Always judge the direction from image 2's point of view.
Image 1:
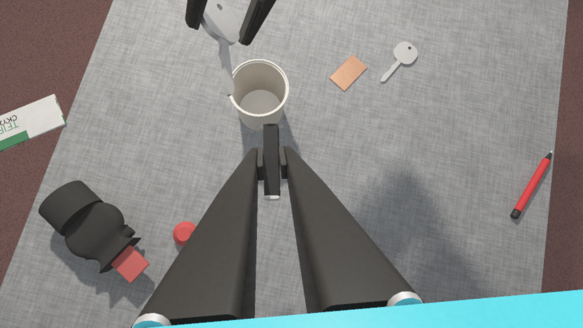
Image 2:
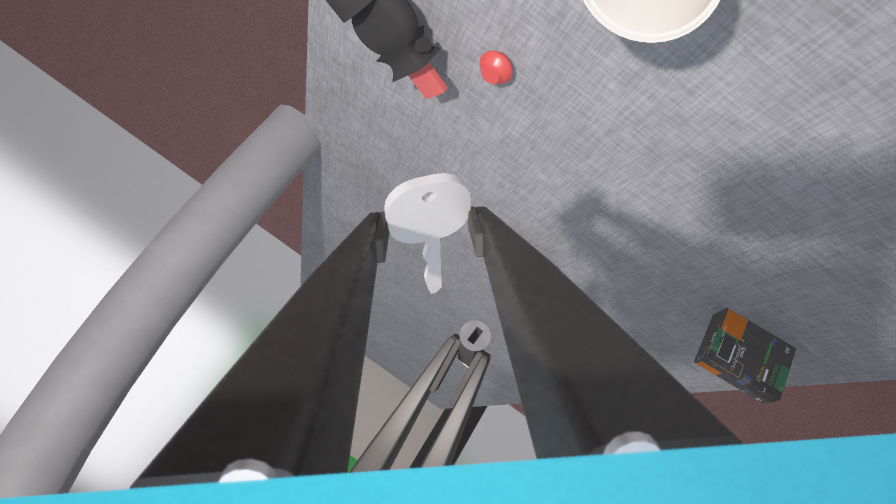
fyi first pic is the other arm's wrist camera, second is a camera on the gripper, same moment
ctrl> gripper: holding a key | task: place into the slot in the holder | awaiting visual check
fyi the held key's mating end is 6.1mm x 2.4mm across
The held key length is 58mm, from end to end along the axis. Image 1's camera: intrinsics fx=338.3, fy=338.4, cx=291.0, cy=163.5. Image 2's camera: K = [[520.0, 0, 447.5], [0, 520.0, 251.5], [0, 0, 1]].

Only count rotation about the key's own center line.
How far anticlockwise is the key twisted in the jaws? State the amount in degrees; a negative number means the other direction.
13

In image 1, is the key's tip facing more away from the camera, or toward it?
Toward

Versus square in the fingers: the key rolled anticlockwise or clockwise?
Anticlockwise
